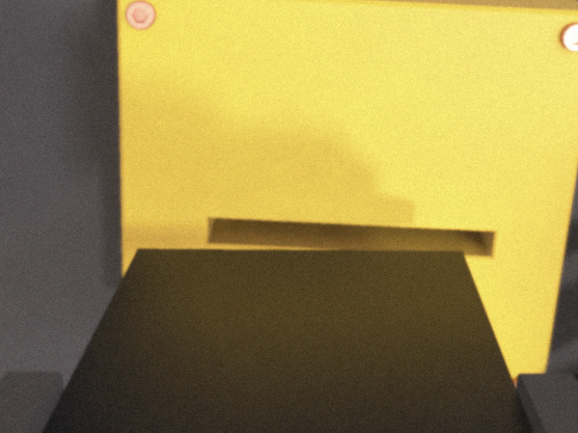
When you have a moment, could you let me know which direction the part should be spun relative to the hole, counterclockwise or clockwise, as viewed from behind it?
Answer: Clockwise
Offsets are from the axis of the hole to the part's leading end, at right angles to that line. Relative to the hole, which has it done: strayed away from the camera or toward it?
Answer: toward
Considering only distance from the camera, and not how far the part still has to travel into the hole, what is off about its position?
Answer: It is too close to the camera
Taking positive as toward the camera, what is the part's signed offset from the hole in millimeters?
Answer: +5.5 mm
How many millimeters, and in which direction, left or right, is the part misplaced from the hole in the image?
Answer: 11.5 mm, left
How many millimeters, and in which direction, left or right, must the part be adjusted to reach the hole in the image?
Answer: 11.5 mm, right
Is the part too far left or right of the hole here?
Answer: left
